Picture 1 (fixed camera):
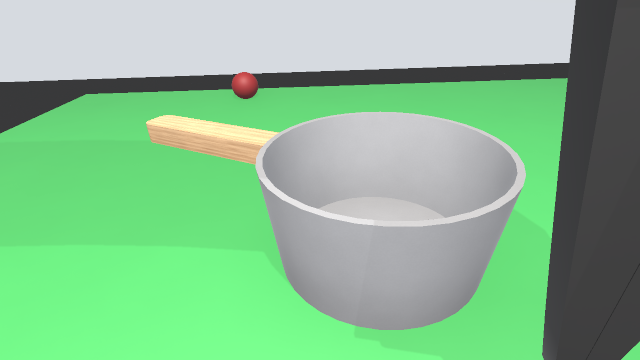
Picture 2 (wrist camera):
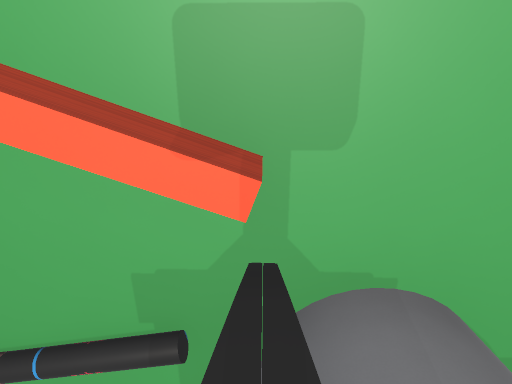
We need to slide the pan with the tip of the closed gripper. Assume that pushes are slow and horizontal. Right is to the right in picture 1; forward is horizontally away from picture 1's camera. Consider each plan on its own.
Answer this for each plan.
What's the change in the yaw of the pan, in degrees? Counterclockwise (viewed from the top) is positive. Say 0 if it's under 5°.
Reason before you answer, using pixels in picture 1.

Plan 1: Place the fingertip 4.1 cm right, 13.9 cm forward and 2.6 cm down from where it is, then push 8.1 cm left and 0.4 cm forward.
Center of mass: (368, 211)
Path: (490, 198) to (369, 198)
Looking along the push, its line passes 3.2 cm right of the center of mass.
Pushing on the right turns it counterclockwise.
Answer: 31

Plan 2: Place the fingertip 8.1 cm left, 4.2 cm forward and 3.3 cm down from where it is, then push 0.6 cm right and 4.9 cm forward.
Center of mass: (368, 211)
Path: (302, 334) to (317, 259)
Looking along the push, its line passes 2.8 cm left of the center of mass.
Pushing on the left turns it clockwise.
Answer: -9

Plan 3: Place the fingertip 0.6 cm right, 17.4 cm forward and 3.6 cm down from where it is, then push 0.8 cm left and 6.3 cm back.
Center of mass: (368, 211)
Path: (422, 187) to (435, 238)
Looking along the push, its line passes 4.1 cm left of the center of mass.
Pushing on the left turns it clockwise.
Answer: -25

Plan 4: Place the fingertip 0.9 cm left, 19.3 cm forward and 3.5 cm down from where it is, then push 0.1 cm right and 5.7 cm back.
Center of mass: (368, 211)
Path: (398, 174) to (416, 213)
Looking along the push, its line passes 3.7 cm left of the center of mass.
Pushing on the left turns it clockwise.
Answer: -13

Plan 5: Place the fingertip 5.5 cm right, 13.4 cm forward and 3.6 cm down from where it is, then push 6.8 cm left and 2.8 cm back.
Center of mass: (368, 211)
Path: (510, 214) to (419, 244)
Looking along the push, its line passes 1.7 cm left of the center of mass.
Pushing on the left turns it clockwise.
Answer: -12

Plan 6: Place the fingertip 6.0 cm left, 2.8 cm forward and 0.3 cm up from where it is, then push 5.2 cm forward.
Center of mass: (368, 211)
Path: (353, 299) to (343, 218)
Looking along the push, its line passes 1.7 cm left of the center of mass.
Pushing on the left turns it clockwise.
Answer: -7
